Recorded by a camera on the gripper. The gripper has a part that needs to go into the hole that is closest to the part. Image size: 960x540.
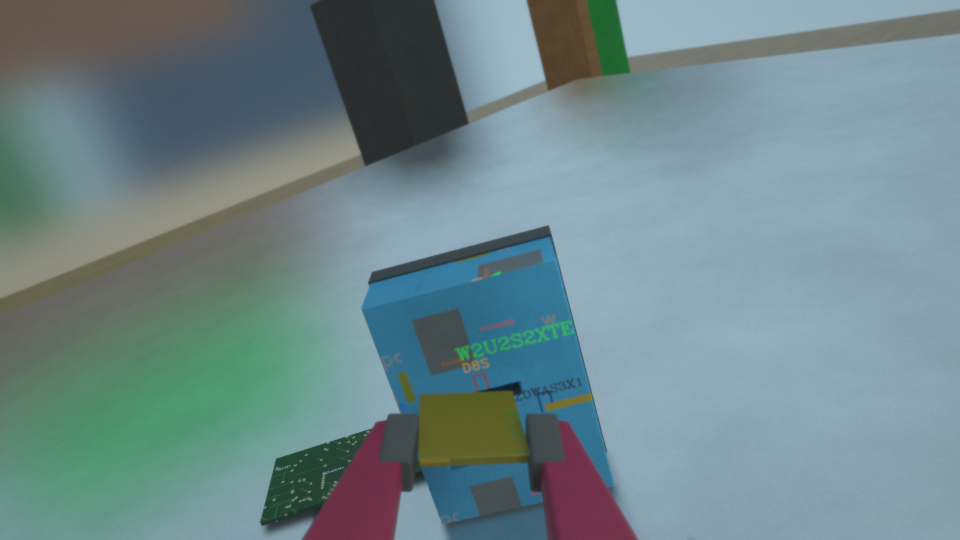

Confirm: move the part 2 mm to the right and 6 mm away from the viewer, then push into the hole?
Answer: Not yet. Tilt the part's rear end 4.2 deg to the left and 6.0 deg away from the viewer, pivoting on its leading end. Roll it 15.6 deg anticlockwise, as seen from its rear end. Then make that move, and slide it straight in.
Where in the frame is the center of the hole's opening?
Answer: x=474, y=400
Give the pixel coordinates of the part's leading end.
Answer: x=466, y=395
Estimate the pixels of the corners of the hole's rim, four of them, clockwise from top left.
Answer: x=427, y=405, x=518, y=382, x=522, y=395, x=431, y=417
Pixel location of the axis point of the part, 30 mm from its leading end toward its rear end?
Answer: x=473, y=456
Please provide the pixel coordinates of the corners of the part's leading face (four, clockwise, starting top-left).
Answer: x=419, y=393, x=512, y=390, x=512, y=397, x=419, y=401
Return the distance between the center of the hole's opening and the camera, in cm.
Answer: 19.4 cm
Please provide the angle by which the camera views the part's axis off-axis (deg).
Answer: 25.8 deg
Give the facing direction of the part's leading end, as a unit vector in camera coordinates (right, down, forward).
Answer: [-0.08, -0.26, 0.96]
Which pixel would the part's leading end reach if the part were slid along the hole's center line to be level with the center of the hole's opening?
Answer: x=466, y=380
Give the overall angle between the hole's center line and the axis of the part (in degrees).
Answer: 7.3 deg
